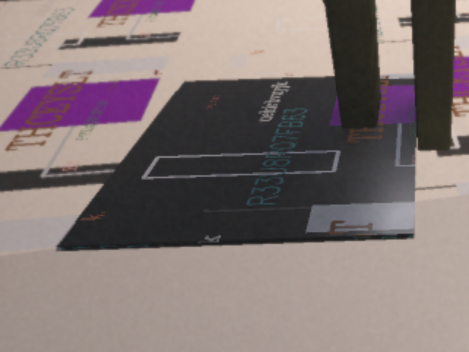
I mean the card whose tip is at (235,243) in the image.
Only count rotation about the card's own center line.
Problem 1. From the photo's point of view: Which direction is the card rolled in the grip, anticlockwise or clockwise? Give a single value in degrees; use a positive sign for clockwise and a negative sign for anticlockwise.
0

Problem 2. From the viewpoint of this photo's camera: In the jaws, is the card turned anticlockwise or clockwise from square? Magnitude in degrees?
0°

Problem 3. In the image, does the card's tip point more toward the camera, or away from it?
toward
